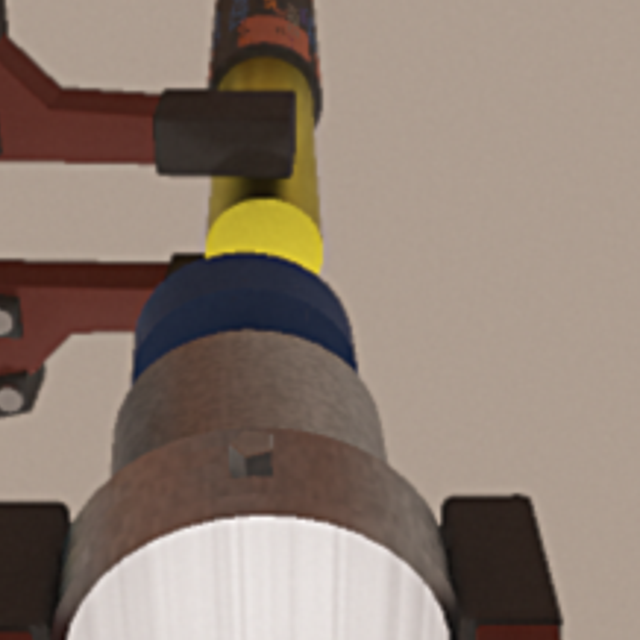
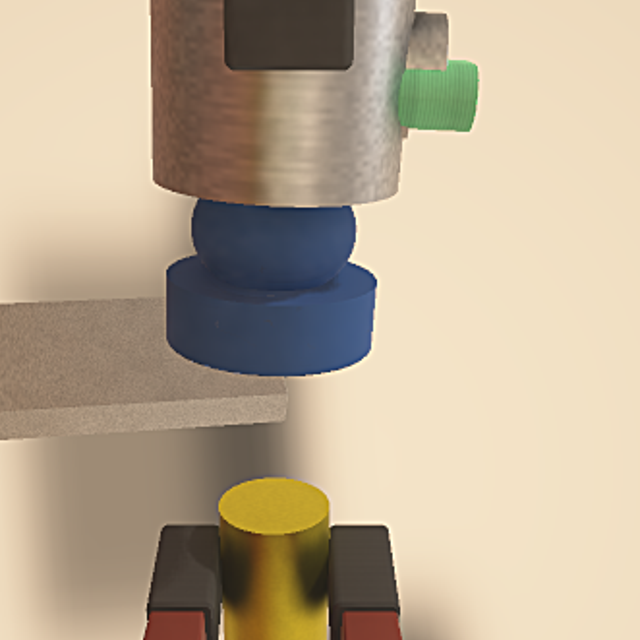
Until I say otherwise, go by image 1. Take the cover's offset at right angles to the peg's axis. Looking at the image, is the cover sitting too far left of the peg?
Yes
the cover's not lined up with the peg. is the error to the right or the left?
to the left
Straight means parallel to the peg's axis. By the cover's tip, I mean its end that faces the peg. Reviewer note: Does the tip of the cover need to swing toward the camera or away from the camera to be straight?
The tip needs to swing 3° away from the camera.
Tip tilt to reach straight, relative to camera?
3° away from the camera.
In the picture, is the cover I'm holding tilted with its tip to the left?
Yes
